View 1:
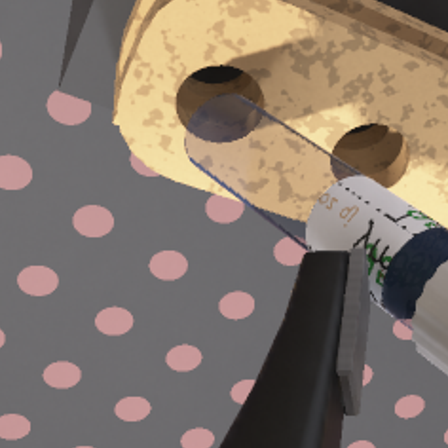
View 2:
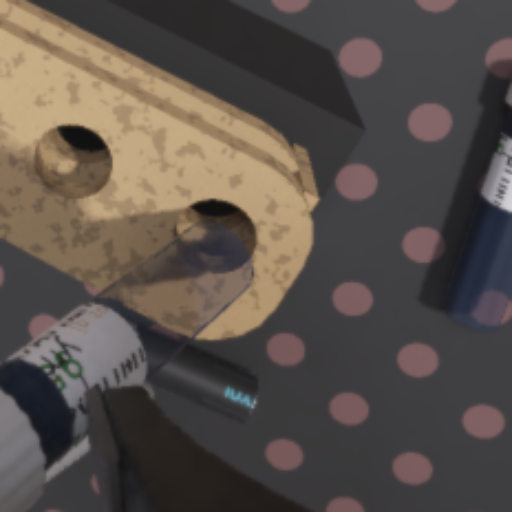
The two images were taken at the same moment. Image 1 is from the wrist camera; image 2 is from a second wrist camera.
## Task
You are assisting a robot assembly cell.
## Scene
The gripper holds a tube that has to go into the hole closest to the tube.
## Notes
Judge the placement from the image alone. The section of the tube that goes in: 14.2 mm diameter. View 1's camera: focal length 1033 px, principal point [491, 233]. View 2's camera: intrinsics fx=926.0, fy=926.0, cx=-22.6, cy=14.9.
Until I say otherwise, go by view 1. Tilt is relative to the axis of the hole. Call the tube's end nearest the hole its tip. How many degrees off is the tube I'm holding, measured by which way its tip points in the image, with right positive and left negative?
-28°
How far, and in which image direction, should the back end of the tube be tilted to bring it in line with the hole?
28° to the left
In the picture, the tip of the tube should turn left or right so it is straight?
right
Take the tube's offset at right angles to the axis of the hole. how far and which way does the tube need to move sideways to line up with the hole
1 mm right
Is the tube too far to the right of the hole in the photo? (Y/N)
N
